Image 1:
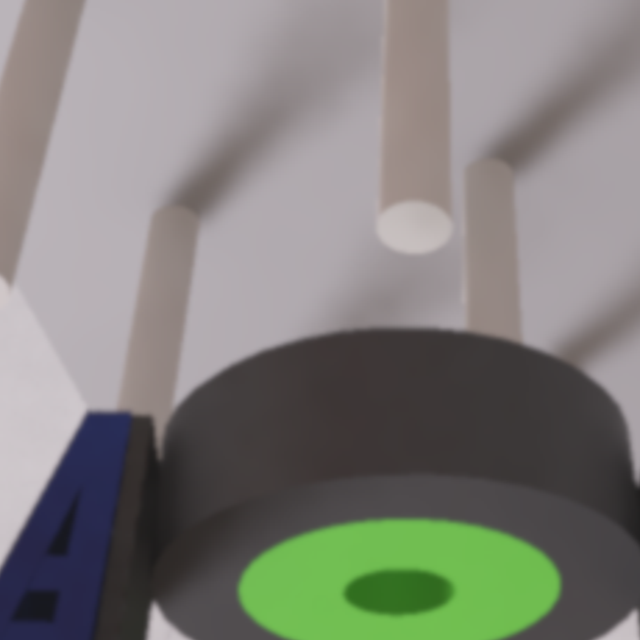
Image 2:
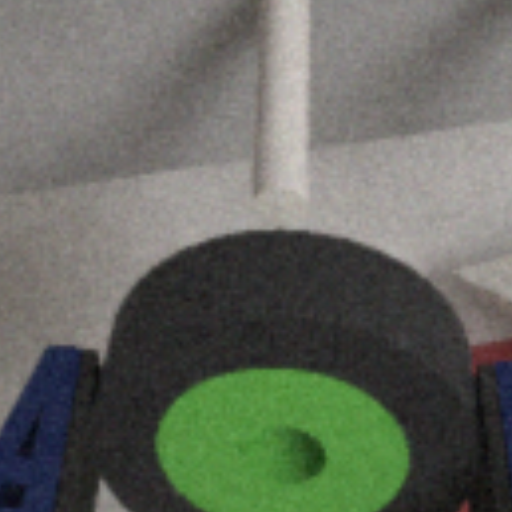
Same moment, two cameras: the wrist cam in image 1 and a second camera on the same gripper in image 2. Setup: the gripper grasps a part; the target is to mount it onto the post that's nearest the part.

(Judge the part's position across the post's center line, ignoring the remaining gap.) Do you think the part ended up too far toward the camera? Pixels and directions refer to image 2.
Yes

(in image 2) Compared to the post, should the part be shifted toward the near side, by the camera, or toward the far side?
Toward the far side, 1.6 mm.

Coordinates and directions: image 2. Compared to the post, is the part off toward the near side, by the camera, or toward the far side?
Toward the near side, 1.6 mm.

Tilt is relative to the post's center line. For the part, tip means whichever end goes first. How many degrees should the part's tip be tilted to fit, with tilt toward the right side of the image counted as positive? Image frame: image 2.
-3°

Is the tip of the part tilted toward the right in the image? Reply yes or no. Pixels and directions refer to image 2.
yes

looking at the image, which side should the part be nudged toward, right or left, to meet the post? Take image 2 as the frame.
left

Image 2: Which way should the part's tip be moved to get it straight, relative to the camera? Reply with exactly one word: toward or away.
toward

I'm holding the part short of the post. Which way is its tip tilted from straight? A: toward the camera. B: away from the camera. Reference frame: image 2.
B

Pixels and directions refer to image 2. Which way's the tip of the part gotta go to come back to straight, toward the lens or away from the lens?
Toward
